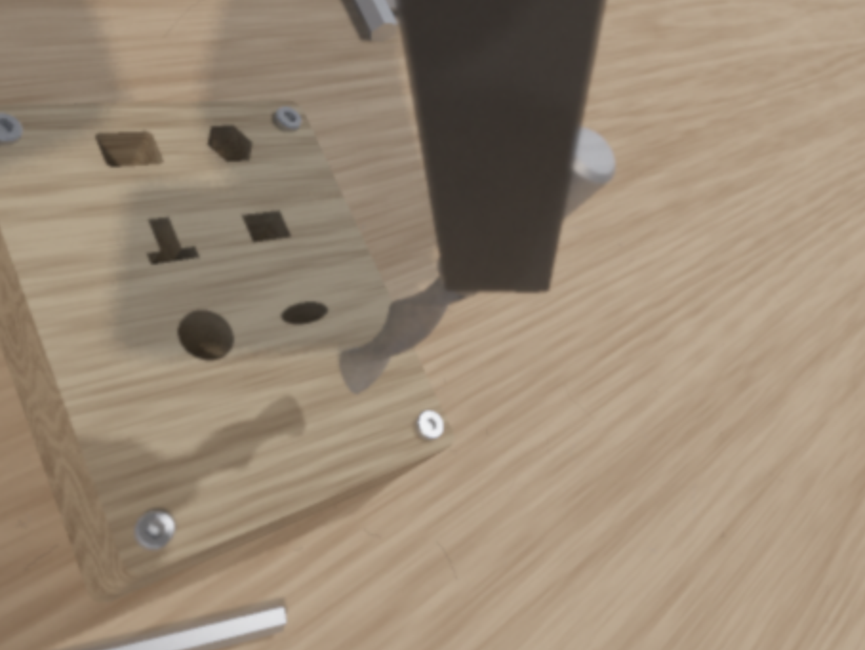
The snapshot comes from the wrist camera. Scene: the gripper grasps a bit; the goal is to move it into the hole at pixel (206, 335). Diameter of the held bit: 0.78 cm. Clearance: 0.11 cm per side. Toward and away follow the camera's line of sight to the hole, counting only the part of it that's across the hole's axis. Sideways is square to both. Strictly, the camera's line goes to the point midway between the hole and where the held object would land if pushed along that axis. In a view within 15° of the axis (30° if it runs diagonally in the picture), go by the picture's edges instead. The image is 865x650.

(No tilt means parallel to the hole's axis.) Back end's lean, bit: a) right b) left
b
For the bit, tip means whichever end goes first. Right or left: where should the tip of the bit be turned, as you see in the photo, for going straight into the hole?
left
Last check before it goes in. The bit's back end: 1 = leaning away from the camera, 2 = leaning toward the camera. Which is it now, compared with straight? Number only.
2
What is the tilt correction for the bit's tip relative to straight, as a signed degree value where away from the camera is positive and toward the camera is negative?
-3°
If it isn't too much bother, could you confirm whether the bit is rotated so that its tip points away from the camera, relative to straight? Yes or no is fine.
Yes
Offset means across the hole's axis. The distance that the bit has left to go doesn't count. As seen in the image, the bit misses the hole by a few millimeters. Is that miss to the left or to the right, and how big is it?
To the right, 22.7 mm
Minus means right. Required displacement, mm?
22.7 mm
